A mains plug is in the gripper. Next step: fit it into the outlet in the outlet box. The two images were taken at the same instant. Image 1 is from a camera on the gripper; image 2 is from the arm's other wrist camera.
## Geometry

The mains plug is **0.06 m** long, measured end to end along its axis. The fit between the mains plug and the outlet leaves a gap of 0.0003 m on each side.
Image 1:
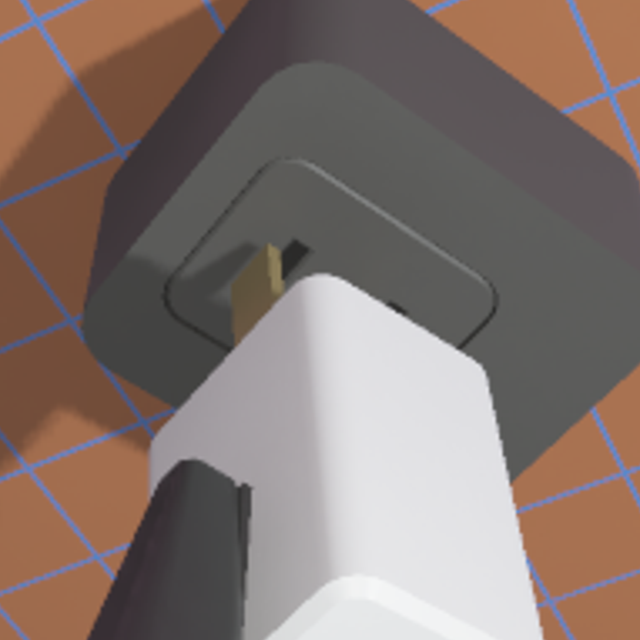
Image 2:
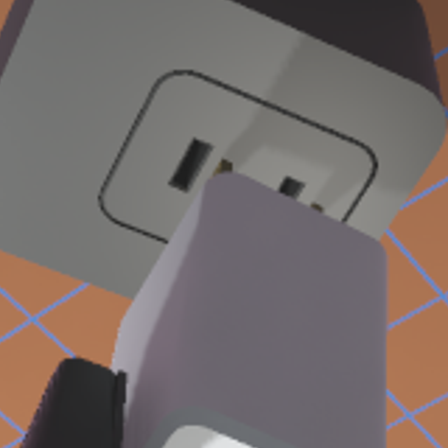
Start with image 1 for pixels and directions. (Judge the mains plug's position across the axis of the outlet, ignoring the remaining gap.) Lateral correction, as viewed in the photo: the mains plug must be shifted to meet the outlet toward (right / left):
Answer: Right
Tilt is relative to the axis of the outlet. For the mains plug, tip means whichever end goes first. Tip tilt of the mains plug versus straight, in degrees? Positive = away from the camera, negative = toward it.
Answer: -2°
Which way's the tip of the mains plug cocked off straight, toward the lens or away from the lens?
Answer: Toward
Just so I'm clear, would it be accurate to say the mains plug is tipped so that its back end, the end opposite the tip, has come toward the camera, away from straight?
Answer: No
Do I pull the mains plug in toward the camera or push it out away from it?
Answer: Push it out away from the camera, 1.7 mm.
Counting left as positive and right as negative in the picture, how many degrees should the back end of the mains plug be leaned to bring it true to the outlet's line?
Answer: 5°
